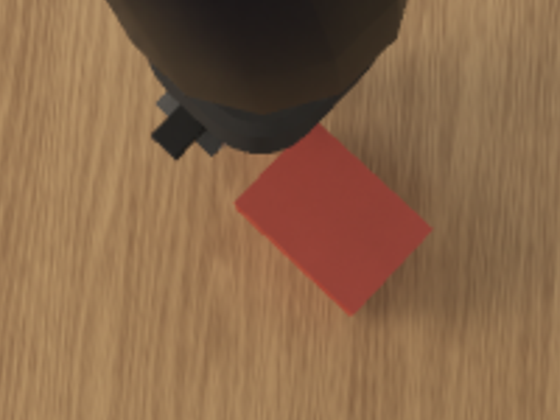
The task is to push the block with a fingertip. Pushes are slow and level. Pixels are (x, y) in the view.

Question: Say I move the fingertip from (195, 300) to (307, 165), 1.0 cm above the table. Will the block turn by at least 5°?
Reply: Yes

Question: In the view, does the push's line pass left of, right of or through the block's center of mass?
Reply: Left of it

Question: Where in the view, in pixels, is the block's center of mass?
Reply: (332, 219)

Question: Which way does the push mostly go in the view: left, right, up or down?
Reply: up
